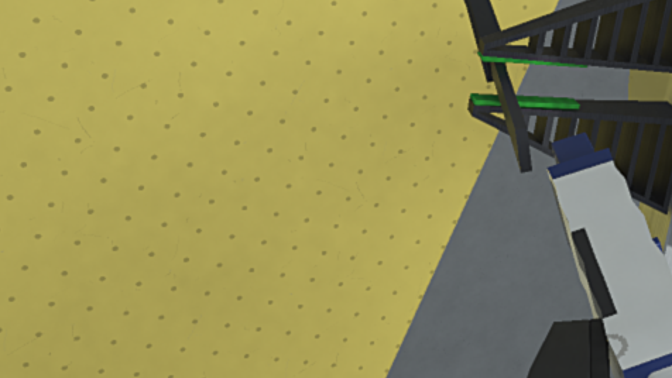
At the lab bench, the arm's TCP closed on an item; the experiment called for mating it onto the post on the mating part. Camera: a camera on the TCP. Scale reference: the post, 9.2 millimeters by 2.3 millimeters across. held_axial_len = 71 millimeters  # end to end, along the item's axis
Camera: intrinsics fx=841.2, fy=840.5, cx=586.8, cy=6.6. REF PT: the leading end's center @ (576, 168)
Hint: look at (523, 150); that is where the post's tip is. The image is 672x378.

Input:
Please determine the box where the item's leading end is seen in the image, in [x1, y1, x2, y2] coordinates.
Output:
[550, 131, 601, 205]
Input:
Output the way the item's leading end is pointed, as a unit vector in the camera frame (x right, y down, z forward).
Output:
[-0.22, -0.31, 0.92]
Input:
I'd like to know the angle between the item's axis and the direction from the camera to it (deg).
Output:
31.6 degrees
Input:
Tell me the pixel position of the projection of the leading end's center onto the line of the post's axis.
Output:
(532, 178)
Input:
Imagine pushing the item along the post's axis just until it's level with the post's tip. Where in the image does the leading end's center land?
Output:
(565, 142)
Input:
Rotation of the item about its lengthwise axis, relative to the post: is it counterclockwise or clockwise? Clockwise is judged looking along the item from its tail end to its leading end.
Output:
Counterclockwise
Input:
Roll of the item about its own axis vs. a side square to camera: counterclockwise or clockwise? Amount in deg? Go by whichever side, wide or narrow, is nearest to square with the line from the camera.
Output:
Clockwise, 7.0 degrees
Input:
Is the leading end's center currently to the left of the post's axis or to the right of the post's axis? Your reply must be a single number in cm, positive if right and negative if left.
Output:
0.78
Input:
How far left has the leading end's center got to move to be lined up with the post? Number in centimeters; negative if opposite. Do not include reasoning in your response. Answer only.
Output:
0.78
